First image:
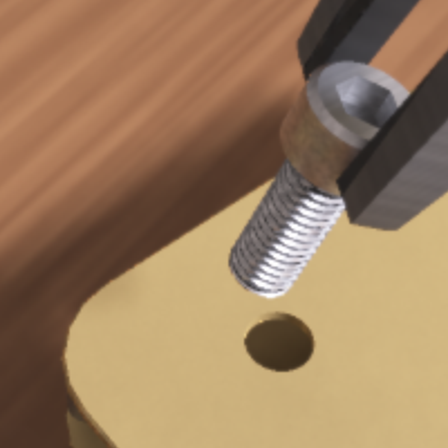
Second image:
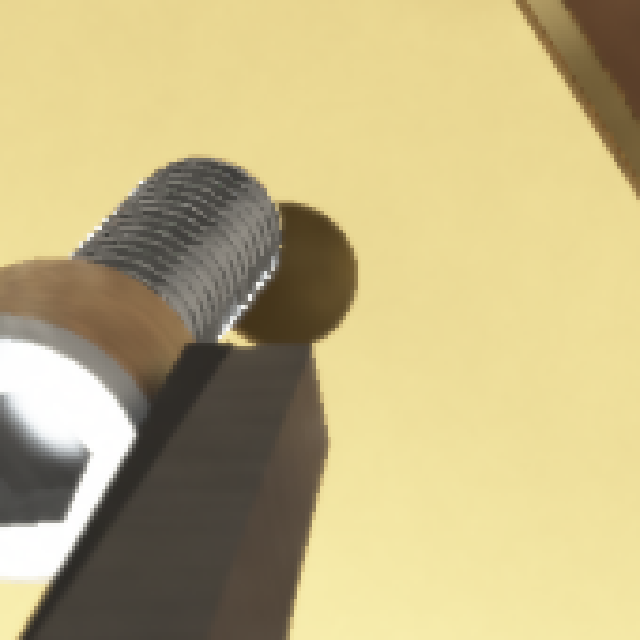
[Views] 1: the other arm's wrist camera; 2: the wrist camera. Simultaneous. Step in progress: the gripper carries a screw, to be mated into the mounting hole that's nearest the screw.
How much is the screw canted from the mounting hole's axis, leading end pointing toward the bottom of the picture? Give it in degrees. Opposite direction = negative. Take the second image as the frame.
-18
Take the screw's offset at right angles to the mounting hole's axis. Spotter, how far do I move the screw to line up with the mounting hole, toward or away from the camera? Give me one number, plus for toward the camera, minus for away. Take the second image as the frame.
-0.8 mm
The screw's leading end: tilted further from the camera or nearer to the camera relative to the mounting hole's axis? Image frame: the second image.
Nearer
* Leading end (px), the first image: [259, 270]
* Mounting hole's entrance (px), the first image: [279, 341]
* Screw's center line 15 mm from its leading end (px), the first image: [313, 187]
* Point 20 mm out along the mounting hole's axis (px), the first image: [294, 242]
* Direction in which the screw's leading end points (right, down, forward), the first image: [-0.28, 0.66, 0.69]
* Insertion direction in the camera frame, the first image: [0.03, 0.68, 0.74]
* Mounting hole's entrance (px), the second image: [283, 275]
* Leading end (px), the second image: [208, 225]
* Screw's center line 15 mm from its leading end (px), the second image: [114, 336]
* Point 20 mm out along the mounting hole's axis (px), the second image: [171, 297]
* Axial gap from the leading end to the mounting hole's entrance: 14.8 mm
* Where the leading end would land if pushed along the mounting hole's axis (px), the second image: [288, 215]
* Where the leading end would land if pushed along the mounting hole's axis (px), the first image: [250, 341]
